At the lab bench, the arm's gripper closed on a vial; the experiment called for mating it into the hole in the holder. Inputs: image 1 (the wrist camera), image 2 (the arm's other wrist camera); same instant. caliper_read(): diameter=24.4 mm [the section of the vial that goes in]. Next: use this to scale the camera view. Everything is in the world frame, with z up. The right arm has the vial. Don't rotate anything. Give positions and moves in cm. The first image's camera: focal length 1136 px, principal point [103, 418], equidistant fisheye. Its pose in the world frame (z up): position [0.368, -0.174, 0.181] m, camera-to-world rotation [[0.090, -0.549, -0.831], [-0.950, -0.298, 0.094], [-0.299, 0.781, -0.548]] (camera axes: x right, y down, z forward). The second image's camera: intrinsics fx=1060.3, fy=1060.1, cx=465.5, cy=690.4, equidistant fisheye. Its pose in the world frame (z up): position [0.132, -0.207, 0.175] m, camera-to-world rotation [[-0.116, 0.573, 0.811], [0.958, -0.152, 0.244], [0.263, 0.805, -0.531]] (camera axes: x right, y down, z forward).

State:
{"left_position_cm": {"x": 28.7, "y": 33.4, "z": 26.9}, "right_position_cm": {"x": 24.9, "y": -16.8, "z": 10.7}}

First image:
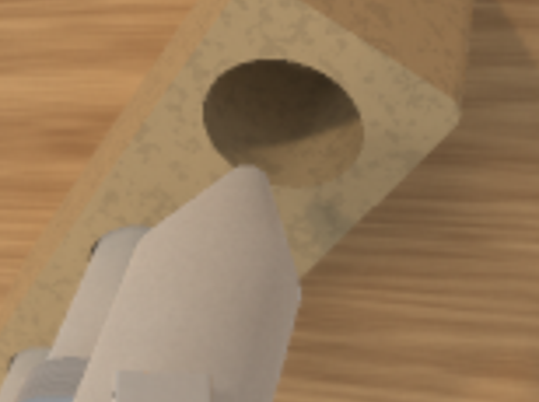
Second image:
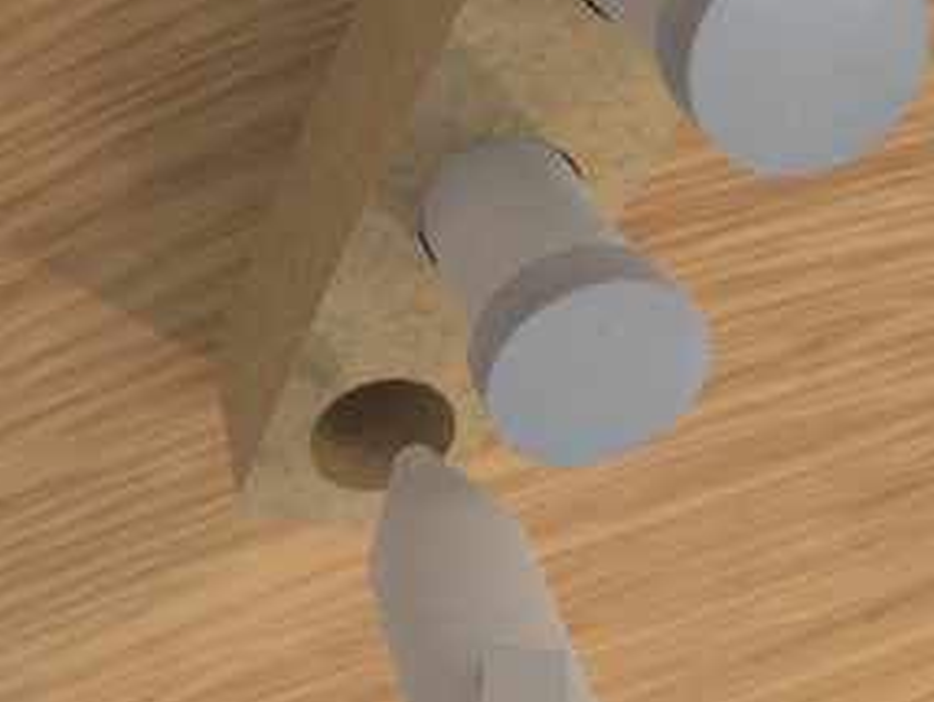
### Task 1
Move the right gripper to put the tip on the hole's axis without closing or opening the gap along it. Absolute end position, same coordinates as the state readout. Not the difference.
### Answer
{"x": 25.3, "y": -17.0, "z": 10.7}
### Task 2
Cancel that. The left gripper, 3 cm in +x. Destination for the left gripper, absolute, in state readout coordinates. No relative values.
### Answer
{"x": 31.7, "y": 33.4, "z": 26.9}
